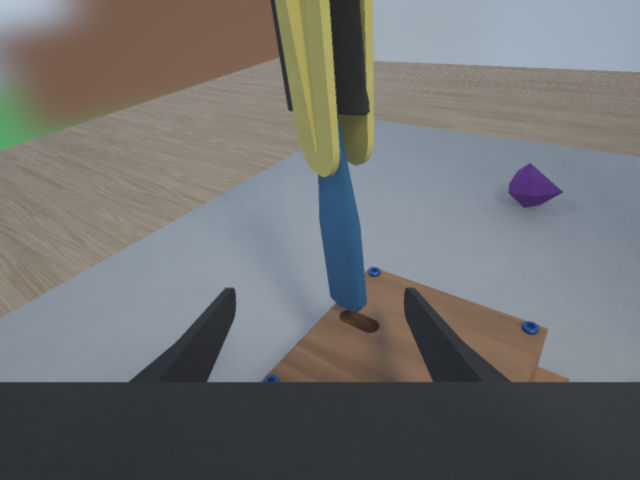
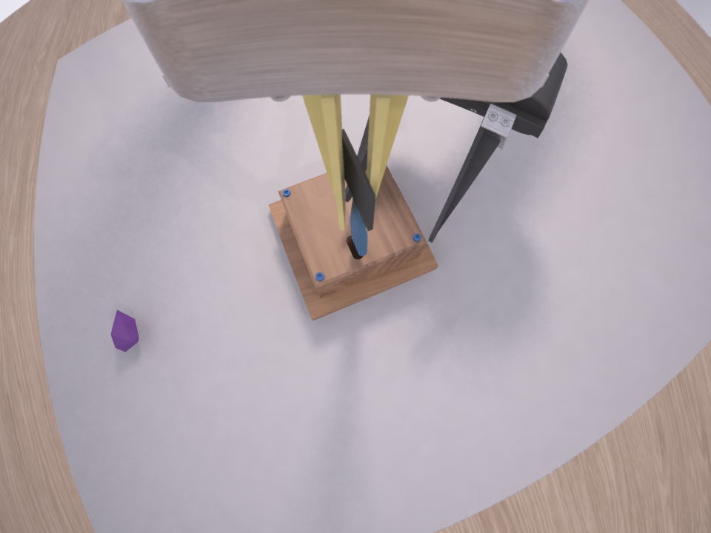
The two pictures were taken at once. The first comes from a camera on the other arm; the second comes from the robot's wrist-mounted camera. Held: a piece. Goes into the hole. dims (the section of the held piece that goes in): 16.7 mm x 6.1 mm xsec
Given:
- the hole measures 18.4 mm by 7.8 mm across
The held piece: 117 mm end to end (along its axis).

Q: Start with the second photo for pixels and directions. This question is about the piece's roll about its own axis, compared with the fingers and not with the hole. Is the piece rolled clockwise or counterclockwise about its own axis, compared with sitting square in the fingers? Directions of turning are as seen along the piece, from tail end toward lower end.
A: counterclockwise
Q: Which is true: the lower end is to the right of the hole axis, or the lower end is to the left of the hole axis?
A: right
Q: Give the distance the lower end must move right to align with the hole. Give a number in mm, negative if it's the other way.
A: -3.0
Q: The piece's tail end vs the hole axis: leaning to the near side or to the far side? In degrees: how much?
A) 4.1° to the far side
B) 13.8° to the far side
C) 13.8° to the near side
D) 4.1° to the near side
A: D
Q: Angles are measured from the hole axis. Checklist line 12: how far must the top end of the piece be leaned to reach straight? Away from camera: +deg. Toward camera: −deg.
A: 4.1°
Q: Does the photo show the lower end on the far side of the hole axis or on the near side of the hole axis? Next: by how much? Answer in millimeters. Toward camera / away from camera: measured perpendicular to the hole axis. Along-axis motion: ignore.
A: 1.8 mm to the near side
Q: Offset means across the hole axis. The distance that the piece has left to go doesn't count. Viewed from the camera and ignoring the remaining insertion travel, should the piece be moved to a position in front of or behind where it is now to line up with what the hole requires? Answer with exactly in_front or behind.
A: behind
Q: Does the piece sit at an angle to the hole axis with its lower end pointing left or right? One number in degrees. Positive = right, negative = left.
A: 1.2
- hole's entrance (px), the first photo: (358, 320)
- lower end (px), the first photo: (349, 306)
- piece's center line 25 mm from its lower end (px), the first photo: (343, 254)
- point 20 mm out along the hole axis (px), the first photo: (356, 284)
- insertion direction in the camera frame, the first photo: [0.11, 0.82, 0.56]
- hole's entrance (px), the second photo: (354, 247)
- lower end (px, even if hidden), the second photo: (359, 245)
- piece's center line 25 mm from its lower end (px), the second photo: (359, 234)
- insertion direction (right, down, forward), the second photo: [0.00, 0.27, 0.96]
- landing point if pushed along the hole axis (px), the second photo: (359, 249)
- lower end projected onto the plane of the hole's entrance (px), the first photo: (350, 321)
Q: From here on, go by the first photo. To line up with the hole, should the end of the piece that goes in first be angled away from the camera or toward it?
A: away
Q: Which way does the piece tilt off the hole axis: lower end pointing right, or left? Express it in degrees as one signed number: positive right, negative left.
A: 1.0
